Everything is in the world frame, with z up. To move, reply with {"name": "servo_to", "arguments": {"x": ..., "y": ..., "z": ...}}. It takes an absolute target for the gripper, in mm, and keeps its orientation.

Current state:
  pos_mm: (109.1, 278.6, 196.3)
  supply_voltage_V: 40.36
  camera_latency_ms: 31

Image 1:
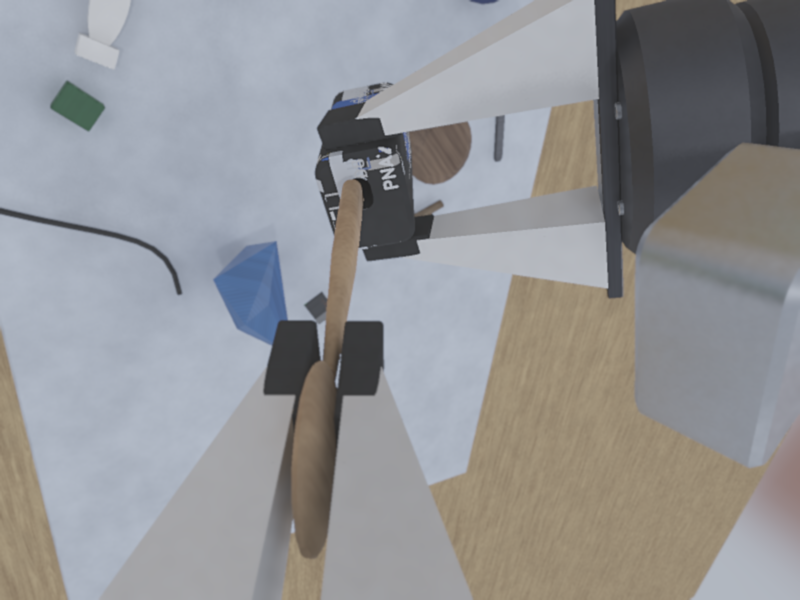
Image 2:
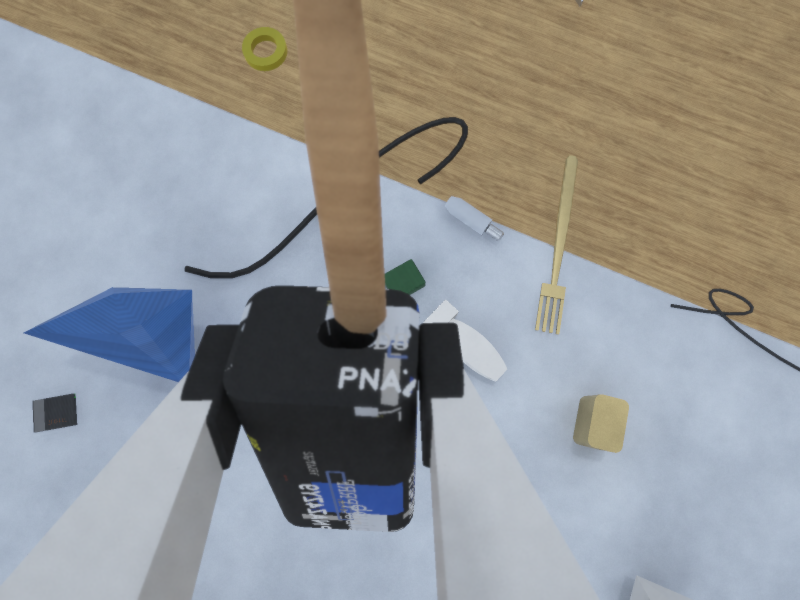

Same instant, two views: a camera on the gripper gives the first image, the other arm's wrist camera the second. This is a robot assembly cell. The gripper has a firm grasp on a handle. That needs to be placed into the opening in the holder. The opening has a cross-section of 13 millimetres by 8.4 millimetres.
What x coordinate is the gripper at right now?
109.1 mm
